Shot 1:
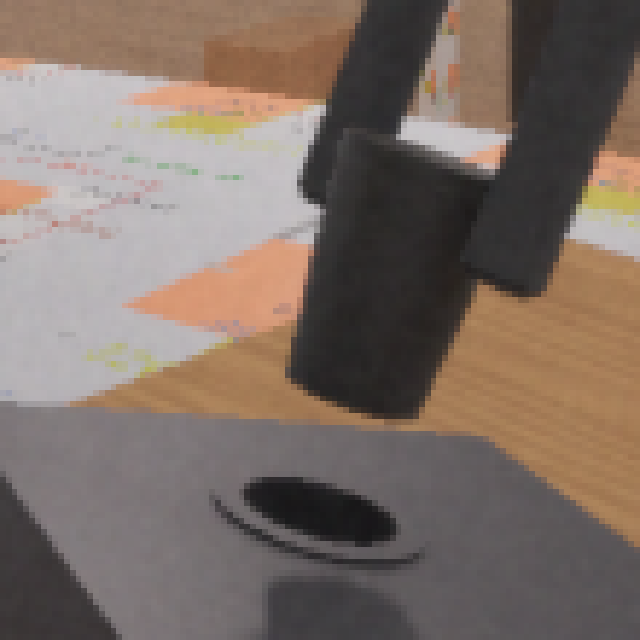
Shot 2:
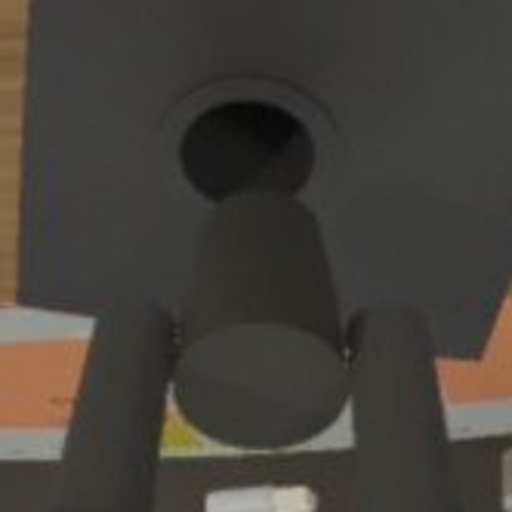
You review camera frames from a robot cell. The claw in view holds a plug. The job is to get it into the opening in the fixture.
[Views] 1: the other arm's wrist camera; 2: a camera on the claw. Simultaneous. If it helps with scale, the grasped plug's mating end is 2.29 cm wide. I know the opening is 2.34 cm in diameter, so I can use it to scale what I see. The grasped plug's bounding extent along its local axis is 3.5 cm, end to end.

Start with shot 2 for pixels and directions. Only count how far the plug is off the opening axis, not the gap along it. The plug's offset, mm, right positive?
2.7 mm
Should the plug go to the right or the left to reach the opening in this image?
The left
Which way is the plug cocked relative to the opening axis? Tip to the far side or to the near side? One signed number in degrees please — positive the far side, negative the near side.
4
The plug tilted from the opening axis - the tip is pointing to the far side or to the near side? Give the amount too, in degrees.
4° to the far side
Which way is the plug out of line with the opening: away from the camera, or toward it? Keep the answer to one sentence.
It is out of line away from the camera.
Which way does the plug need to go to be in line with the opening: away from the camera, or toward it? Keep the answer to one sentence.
It needs to go toward the camera.
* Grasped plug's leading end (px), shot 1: (352, 394)
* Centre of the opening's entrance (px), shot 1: (321, 509)
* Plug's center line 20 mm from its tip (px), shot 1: (397, 257)
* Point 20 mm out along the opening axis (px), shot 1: (356, 380)
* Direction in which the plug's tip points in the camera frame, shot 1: [-0.29, 0.90, 0.34]
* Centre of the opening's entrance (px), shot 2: (247, 156)
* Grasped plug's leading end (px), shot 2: (260, 239)
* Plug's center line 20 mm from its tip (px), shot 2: (260, 320)
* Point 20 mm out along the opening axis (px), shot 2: (243, 231)
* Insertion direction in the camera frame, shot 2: [-0.02, -0.47, 0.88]
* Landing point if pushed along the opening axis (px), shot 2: (262, 168)
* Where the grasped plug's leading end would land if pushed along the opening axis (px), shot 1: (318, 518)
